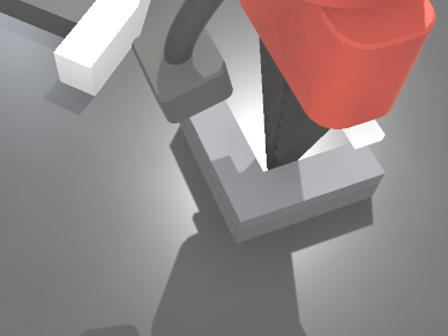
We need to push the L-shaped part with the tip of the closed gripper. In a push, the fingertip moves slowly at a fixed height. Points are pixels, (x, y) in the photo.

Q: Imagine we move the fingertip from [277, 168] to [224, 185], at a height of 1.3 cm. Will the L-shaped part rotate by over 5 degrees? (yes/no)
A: no
